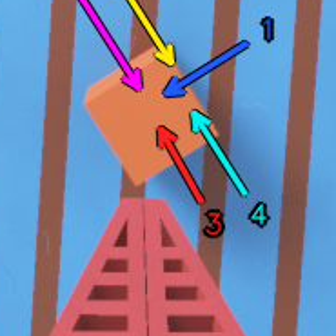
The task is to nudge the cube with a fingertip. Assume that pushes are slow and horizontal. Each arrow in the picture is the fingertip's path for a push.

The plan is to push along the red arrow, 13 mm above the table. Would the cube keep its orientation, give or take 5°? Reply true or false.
true
